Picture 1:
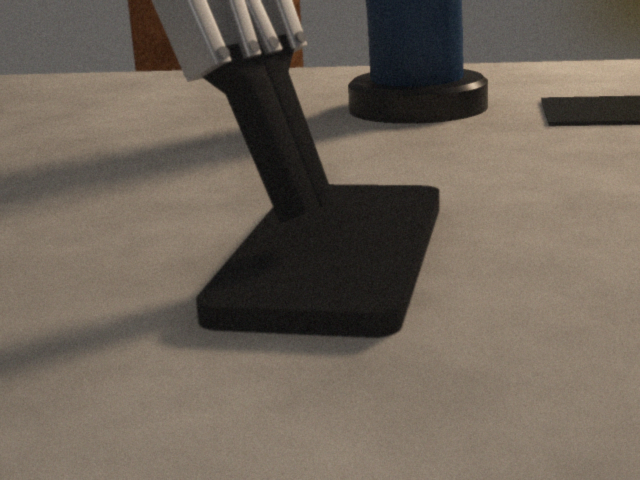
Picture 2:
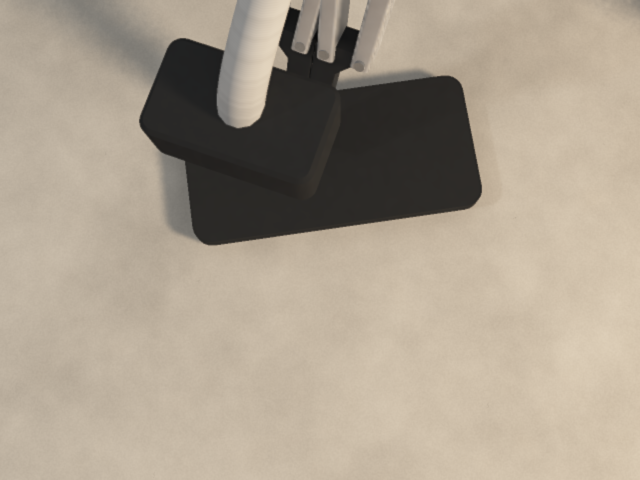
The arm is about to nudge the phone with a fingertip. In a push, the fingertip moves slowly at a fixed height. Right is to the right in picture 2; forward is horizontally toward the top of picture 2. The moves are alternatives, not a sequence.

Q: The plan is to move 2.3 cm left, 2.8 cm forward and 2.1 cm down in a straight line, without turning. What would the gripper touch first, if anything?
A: The phone

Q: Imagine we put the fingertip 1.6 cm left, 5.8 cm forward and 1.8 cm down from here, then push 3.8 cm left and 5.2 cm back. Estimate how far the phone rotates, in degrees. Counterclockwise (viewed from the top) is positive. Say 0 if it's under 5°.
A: 14

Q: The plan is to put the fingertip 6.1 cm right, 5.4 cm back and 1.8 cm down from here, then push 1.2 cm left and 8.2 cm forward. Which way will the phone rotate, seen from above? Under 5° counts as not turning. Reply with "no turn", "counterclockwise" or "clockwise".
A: counterclockwise

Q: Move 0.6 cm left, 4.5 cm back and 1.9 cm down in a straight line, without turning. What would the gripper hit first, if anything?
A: The phone

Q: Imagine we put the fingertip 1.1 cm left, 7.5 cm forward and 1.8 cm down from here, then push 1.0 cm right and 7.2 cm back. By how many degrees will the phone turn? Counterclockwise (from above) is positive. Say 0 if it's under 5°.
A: 14

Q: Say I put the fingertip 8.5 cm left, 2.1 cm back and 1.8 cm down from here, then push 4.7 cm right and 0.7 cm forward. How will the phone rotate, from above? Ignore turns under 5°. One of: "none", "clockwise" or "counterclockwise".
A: none

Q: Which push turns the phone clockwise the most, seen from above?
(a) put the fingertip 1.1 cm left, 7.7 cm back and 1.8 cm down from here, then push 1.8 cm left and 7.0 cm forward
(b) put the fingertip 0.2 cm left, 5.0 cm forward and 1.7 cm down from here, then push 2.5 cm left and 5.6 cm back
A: (a)

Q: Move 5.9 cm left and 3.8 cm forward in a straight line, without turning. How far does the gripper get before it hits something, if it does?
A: All the way

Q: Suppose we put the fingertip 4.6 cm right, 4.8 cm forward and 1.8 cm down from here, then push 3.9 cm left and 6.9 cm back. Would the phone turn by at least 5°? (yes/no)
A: yes

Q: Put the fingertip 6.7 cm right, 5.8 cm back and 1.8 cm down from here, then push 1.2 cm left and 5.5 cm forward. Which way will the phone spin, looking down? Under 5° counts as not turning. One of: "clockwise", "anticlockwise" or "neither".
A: anticlockwise
